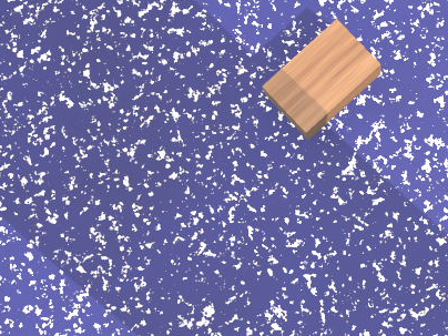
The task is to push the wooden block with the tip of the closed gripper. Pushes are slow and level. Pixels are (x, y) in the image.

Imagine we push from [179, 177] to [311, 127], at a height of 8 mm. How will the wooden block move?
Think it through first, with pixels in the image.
In the image, it goes mostly right.
The center of mass is at [322, 80].
The push's line passes below the center of mass.
Pushing right, below the center of mass, turns it counterclockwise.
Answer: It slides, and turns counterclockwise by about 20° (seen from above).
